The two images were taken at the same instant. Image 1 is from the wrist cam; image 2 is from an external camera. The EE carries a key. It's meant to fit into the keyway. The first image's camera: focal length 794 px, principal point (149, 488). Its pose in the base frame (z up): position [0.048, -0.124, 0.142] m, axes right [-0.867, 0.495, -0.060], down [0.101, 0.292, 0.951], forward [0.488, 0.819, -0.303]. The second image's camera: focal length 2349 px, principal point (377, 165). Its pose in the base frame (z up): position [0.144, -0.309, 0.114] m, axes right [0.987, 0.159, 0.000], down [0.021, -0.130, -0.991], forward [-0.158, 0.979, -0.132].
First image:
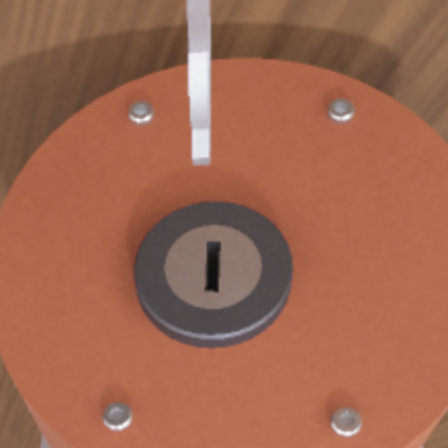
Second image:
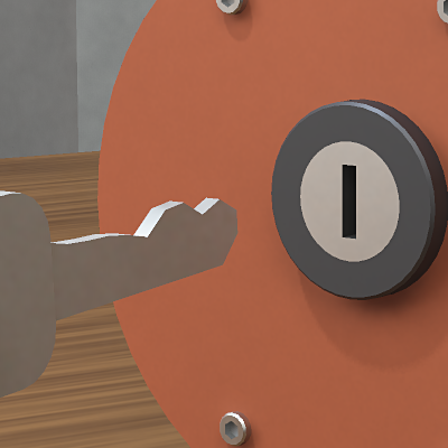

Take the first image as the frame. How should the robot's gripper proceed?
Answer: Swing the key's back end 3.6° towards the camera, pivoting on its tip. Shift the key 1.3 mm right and 0.9 mm away from the camera. Then slide it straight in.

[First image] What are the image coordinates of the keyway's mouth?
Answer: (212, 266)

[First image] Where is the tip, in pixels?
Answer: (202, 156)

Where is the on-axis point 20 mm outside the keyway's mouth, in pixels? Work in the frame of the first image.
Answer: (212, 178)

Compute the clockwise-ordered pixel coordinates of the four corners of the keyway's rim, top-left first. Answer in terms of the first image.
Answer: (207, 241), (220, 241), (218, 292), (204, 292)

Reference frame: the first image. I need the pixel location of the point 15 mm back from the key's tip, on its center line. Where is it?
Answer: (199, 49)

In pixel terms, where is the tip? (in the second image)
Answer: (230, 220)

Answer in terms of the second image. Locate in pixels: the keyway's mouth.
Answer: (349, 201)

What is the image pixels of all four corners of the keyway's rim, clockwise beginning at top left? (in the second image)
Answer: (342, 164), (356, 165), (356, 238), (342, 237)

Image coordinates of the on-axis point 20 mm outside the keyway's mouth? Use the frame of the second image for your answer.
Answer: (249, 222)

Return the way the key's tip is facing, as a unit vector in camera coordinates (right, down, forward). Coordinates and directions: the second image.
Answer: [0.56, -0.17, 0.81]

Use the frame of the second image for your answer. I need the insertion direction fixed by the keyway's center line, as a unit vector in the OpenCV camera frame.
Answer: [0.56, -0.11, 0.82]

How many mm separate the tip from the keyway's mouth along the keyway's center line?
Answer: 25.2 mm

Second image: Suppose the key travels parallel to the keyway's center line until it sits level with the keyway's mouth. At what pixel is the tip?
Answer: (357, 194)

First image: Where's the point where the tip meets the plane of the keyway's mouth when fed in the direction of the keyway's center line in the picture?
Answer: (204, 272)

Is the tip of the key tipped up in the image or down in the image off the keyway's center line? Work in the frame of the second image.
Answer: up

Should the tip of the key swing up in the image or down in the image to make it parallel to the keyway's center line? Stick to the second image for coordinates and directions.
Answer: down
